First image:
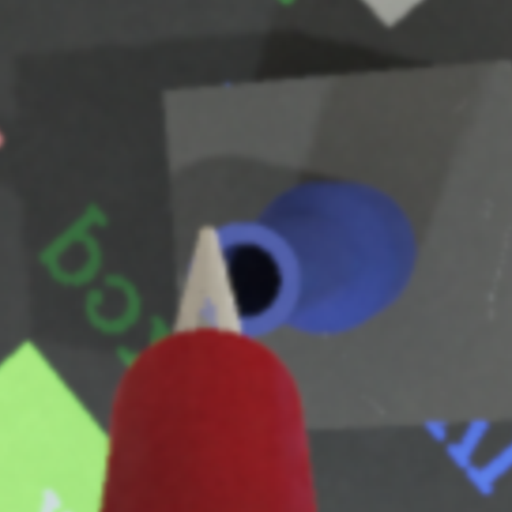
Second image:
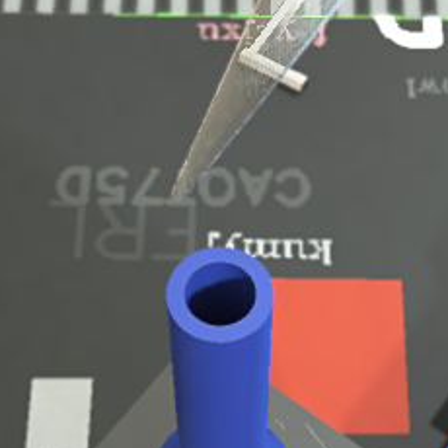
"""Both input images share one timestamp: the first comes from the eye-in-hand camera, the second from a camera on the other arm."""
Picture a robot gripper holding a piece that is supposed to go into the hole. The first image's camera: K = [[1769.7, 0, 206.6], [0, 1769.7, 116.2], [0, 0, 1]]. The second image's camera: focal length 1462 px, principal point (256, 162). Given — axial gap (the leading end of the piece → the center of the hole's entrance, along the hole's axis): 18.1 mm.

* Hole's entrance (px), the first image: (244, 280)
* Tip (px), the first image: (208, 235)
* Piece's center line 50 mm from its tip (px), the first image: (207, 408)
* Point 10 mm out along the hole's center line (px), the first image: (228, 284)
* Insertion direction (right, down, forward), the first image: [0.20, 0.04, 0.98]
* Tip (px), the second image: (178, 194)
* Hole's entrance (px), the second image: (220, 293)
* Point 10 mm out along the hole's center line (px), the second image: (219, 254)
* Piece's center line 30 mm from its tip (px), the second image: (265, 52)
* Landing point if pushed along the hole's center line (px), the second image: (182, 269)
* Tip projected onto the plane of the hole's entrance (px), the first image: (238, 231)
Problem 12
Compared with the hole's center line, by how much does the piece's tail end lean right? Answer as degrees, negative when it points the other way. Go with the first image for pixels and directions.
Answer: 11
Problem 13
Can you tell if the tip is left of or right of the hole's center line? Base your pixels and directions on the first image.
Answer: Left
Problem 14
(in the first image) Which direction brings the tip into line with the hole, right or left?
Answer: Right
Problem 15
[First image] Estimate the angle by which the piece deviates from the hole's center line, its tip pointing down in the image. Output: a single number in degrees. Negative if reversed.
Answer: -15
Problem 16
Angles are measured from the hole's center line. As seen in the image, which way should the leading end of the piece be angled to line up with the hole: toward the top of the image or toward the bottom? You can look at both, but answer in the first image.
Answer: bottom
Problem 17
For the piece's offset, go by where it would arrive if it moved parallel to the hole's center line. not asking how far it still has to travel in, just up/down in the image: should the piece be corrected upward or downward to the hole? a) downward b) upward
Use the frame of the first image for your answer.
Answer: a
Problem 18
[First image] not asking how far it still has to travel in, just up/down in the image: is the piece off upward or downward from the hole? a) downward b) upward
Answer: b
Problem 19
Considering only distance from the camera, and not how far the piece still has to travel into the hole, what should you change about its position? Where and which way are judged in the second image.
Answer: Move it closer to the camera
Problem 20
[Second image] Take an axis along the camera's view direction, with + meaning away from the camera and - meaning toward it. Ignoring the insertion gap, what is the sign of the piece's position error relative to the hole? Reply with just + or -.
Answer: +
